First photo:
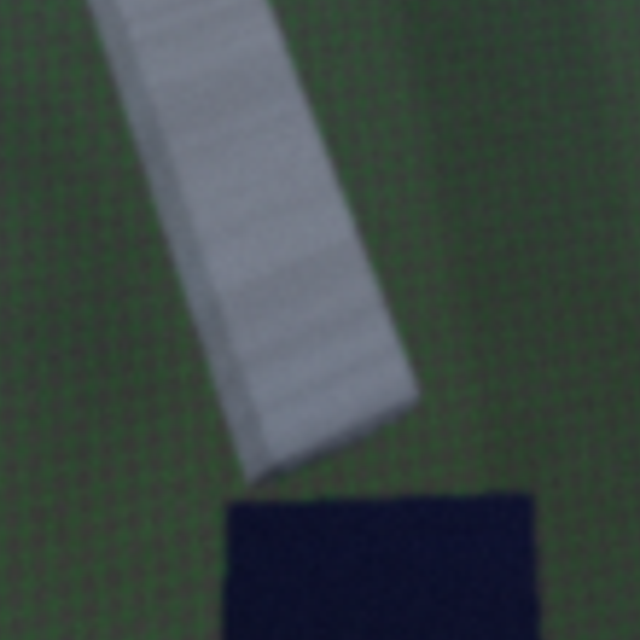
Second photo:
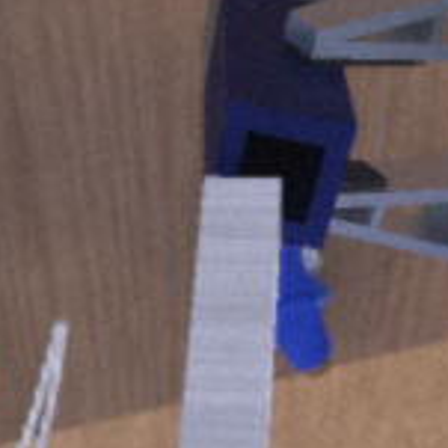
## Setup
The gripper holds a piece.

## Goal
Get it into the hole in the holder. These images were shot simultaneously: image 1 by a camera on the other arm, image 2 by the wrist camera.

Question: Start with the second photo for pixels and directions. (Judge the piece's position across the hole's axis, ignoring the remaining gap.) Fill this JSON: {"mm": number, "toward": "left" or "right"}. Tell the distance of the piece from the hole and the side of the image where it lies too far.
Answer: {"mm": 4.4, "toward": "left"}
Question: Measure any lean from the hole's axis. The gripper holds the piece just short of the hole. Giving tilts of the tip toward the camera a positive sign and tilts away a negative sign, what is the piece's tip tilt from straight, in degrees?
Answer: +21°
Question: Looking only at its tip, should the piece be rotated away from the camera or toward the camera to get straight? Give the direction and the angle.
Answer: Away from the camera, 21°
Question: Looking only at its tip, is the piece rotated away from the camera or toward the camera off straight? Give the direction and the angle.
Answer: Toward the camera, 21°
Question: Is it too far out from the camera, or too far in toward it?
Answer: Too far out from the camera, 1.3 mm.
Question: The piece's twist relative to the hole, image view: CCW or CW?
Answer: CCW
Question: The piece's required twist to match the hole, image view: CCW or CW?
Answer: CW
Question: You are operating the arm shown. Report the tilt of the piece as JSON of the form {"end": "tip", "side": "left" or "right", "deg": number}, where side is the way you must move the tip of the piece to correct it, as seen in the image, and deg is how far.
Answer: {"end": "tip", "side": "left", "deg": 7}
